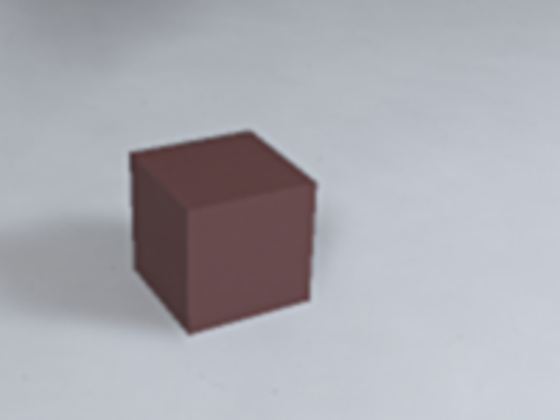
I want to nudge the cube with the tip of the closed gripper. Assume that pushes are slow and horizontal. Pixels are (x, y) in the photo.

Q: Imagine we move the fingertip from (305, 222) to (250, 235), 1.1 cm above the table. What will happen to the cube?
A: It slides, and turns counterclockwise by about 5° (seen from above).

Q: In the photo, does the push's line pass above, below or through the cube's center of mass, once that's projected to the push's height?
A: Above it

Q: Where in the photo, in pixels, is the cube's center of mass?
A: (220, 227)

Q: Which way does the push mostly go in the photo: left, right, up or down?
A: left
